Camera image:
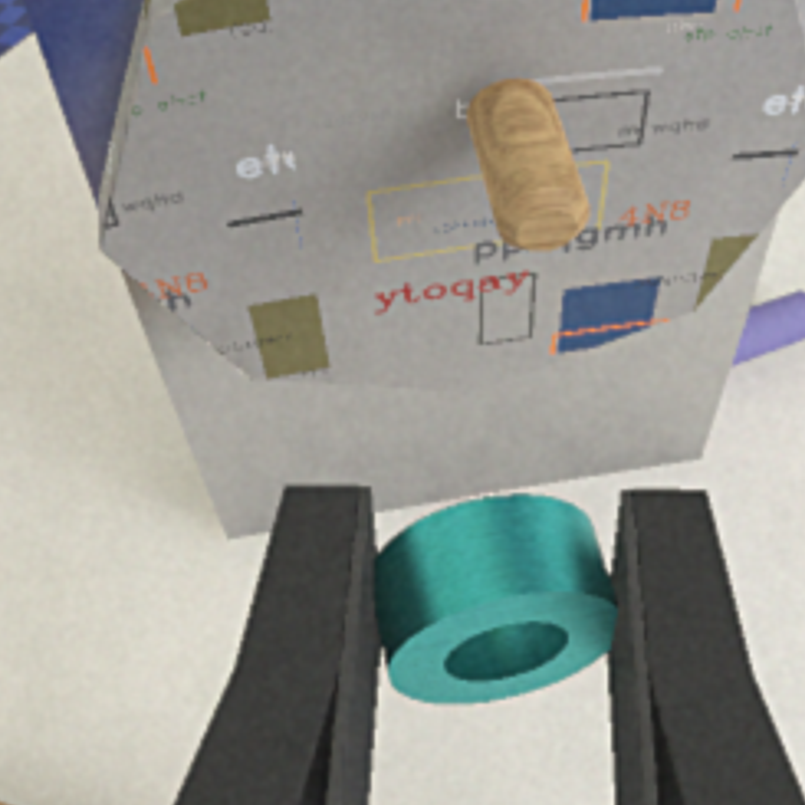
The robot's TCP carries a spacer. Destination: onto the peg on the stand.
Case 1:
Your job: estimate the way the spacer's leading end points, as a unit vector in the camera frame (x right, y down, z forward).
[-0.23, -0.88, 0.42]
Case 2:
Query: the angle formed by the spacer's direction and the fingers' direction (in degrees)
18°
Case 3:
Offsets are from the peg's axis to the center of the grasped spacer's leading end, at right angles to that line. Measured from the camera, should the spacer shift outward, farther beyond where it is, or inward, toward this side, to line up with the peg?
Inward
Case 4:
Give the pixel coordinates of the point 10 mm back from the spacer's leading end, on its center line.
(502,635)
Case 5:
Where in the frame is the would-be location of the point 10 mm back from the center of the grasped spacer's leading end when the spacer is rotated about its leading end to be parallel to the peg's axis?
(499,638)
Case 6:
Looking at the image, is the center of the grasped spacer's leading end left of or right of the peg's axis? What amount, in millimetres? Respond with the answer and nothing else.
left, 15.8 mm
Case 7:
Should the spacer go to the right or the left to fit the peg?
It should go to the right.
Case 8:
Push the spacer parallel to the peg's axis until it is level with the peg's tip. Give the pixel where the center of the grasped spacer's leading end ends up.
(441,370)
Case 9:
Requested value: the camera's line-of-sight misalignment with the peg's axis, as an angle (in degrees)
50°
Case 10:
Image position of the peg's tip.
(547,231)
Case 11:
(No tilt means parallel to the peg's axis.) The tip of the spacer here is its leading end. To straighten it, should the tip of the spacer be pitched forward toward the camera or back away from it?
The tip should be pitched forward toward the camera.
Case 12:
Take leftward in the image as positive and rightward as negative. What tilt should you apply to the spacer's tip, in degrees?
-2°
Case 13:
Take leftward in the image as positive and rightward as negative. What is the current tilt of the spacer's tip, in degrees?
2°
